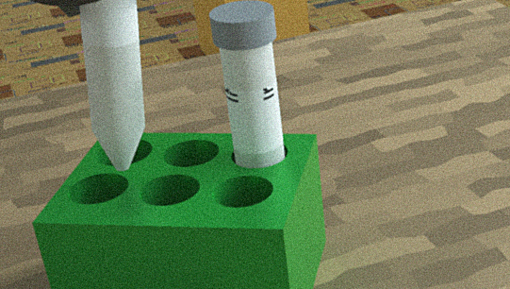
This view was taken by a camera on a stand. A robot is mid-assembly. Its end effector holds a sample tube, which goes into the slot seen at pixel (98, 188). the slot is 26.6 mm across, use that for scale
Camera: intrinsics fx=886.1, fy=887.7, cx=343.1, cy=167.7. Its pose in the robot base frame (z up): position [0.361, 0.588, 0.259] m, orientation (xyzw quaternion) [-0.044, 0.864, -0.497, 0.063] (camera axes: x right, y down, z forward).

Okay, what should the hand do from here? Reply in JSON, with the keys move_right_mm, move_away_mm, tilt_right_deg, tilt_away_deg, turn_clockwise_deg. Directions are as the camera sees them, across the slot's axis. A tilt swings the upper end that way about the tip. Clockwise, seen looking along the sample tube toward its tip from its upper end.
{"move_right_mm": -12.0, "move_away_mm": -6.9, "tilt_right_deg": -6, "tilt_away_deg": 1, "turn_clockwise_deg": 0}

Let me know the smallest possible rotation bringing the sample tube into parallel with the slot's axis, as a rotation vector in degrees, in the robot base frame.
[-2, 6, 0]

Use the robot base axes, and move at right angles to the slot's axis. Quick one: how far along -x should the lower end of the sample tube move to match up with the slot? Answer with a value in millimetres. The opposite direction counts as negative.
-7.6

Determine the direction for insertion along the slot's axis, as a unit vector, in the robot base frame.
[0.00, 0.00, -1.00]
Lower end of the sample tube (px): (122, 168)
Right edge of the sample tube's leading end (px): (128, 167)
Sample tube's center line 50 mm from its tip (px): (113, 65)
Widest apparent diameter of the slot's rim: 62 px
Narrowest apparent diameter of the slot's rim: 29 px
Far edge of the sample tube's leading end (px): (121, 165)
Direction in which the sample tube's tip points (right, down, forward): [-0.04, 0.88, 0.48]
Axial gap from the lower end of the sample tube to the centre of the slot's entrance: 3.9 mm
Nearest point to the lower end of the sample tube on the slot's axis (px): (96, 180)
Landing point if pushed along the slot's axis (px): (123, 175)
